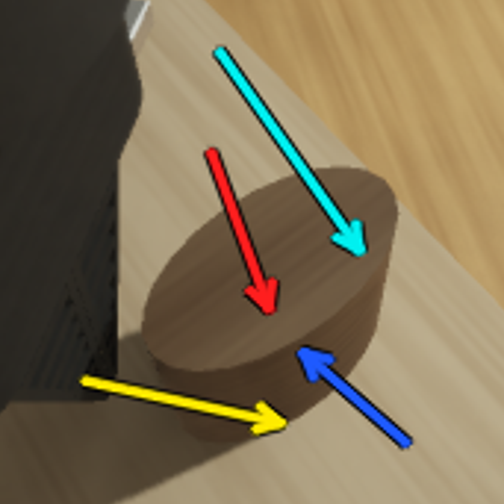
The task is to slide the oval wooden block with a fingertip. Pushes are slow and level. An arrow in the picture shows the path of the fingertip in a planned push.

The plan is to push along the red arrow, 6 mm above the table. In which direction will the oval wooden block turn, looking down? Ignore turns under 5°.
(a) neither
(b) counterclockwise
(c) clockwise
a
